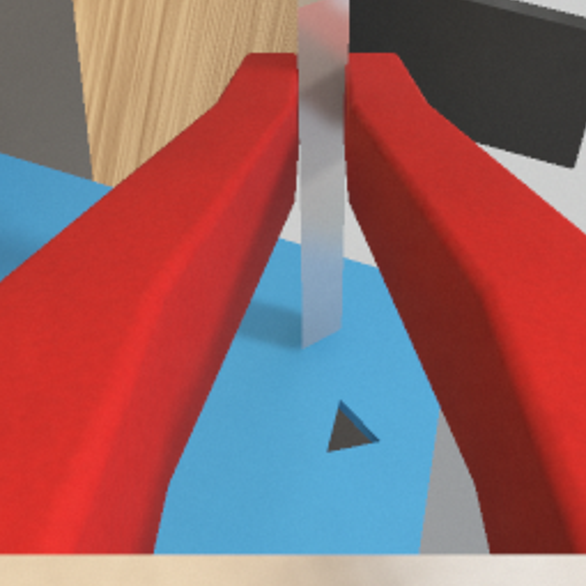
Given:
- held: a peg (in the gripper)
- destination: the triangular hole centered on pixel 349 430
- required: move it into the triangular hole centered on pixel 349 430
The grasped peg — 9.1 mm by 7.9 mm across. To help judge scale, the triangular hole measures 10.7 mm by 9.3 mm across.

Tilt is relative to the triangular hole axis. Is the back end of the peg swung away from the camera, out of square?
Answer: No
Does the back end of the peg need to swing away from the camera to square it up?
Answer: Yes
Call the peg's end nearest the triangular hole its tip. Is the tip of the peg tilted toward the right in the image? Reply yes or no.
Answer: yes
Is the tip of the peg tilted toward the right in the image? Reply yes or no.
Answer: yes
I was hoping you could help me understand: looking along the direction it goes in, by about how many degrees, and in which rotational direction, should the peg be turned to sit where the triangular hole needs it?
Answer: 15° clockwise
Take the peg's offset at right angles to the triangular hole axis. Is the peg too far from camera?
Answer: Yes
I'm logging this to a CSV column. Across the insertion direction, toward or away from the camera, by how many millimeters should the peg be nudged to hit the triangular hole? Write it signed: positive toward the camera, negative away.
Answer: 17.7
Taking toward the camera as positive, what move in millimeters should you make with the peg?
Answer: 17.7 mm
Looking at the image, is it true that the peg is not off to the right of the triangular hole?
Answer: Yes
